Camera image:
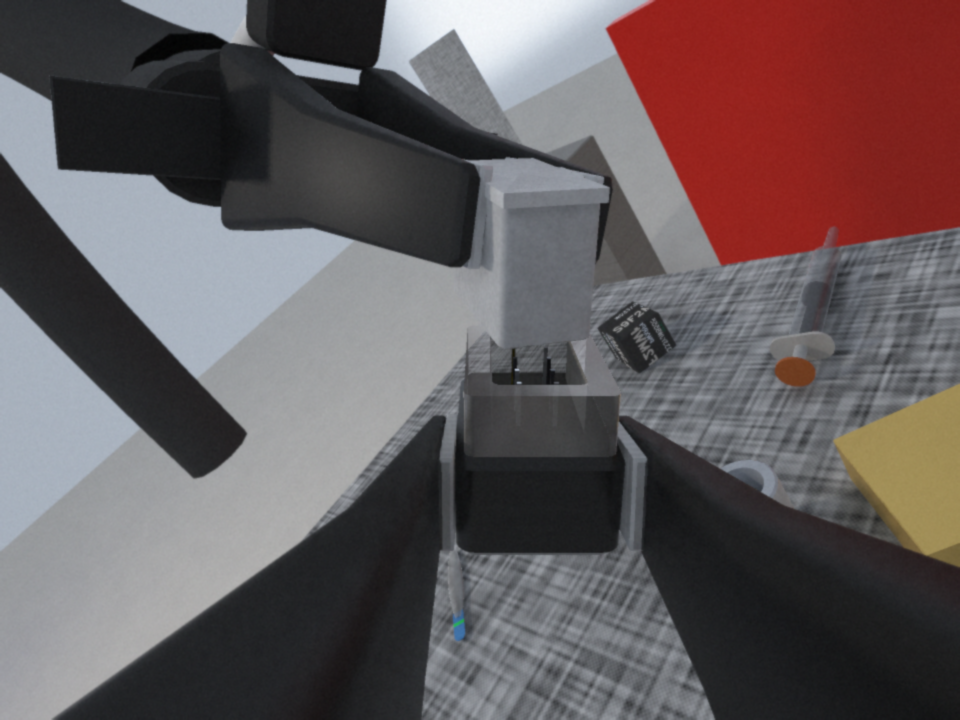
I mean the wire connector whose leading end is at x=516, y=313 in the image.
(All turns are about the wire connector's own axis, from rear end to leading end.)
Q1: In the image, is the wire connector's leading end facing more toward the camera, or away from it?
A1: Away
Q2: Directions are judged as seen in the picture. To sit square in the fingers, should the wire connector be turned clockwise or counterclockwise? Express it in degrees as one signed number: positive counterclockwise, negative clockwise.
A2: +15.2
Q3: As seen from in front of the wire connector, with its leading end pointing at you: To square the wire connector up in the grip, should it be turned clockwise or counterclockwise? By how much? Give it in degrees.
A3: 15.2° clockwise
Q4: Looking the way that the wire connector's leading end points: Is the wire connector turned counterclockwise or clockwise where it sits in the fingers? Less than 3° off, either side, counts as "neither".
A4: Clockwise
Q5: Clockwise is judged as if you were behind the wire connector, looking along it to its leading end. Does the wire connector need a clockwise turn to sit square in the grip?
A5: No
